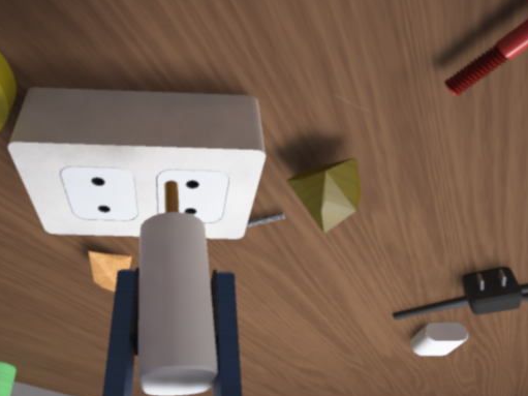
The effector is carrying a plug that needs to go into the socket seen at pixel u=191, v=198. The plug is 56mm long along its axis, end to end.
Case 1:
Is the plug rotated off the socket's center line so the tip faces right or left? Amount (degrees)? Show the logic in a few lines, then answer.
Tip at [170, 200]
50 mm back along its center line: [176, 358]
If it were straight, that would be at [164, 355]
The difference has a component of 11.7 px right
At about 3.84 px/mm, that's 11.7 / 3.84 = 3.0 mm
Its tail end leans asin(3.0 / 50) = 3° that way, so its tip points left
Answer: left, 3°
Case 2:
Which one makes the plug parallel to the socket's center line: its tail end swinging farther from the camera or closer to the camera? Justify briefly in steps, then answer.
If it were straight, the plug would be seen about 53° from end-on
It's seen about 56° from end-on
Its tail end leans 56 - 53 = 3° farther from the camera, so its tip points closer to the camera
Answer: closer
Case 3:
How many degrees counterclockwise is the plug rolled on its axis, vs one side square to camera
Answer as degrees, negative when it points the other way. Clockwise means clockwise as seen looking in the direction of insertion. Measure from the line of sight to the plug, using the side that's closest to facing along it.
-1
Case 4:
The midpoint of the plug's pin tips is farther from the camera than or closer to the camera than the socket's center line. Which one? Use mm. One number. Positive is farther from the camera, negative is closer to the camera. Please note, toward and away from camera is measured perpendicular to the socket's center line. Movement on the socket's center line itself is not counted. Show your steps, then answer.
Tip at [170, 200], socket at [191, 198]
Gap along the axis ≈ 26.7 mm
Pushed straight in, it lands at [173, 142]
Its miss has a component of 55.5 px closer to the camera
Scale that way ≈ 1.67 px/mm
Offset = 55.5 / 1.67 = 33.2 mm
Answer: -33.2
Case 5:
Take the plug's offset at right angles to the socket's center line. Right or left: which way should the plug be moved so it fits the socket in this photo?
right
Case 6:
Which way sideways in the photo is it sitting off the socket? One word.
left
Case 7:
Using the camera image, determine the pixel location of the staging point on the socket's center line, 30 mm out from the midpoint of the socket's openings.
[191, 259]
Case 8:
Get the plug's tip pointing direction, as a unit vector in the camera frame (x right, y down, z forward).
[-0.05, -0.85, 0.52]
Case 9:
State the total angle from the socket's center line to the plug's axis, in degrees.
5°
